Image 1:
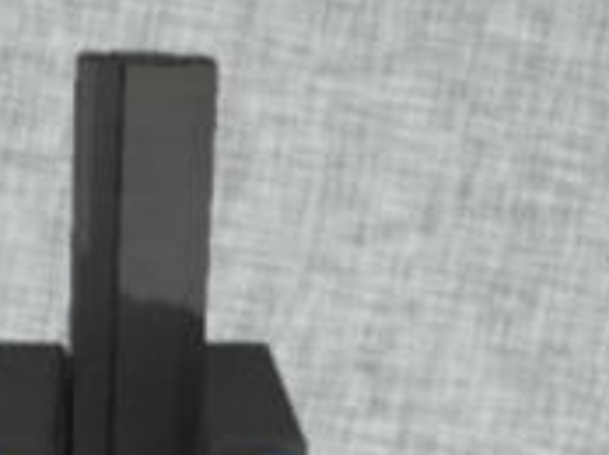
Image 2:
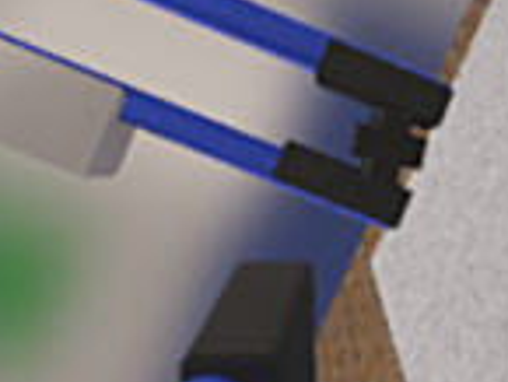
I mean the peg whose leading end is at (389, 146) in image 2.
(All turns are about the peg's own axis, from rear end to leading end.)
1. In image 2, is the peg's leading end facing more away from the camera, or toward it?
toward

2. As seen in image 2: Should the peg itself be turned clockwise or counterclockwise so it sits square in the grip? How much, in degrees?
clockwise, 9°
